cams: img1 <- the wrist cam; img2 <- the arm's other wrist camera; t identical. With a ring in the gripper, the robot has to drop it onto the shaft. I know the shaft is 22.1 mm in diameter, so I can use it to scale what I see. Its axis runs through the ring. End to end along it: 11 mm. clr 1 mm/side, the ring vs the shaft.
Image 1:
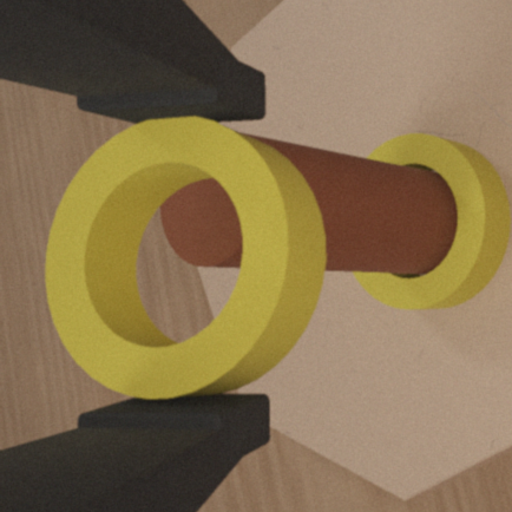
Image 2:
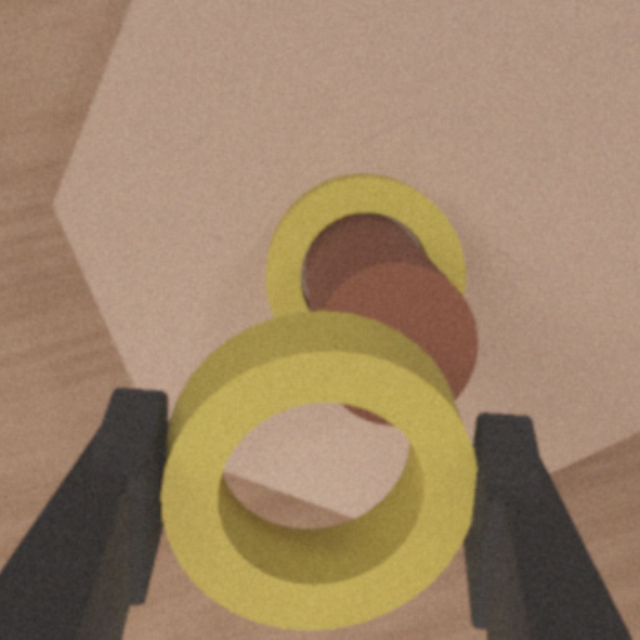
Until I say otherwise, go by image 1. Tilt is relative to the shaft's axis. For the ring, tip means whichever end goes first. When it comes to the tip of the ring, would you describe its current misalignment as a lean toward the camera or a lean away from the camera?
Away
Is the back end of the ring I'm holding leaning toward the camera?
Yes.
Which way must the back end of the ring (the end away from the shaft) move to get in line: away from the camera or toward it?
Away from the camera
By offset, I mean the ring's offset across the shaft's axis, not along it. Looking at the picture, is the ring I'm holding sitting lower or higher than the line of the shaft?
lower
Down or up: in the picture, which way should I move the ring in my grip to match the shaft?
up
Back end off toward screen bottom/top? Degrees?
Toward screen top, 5°
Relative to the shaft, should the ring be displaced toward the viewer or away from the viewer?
Away from the viewer
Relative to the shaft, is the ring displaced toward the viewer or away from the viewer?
Toward the viewer
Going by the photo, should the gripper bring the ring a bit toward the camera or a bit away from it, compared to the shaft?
A bit away from the camera, 12 mm.
